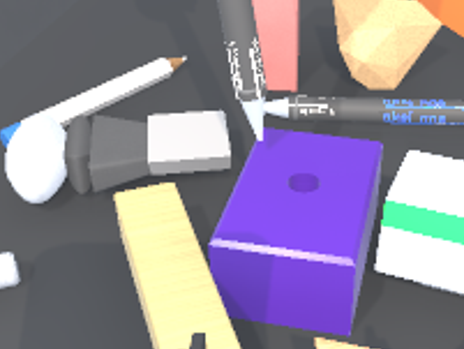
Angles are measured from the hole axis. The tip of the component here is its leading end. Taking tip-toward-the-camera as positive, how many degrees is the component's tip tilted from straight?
5 degrees
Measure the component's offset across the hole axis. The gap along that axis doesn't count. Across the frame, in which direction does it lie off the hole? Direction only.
left
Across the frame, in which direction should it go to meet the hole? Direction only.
right
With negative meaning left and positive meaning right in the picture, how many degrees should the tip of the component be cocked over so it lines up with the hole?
-8°
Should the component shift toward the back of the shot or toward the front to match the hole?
Toward the front
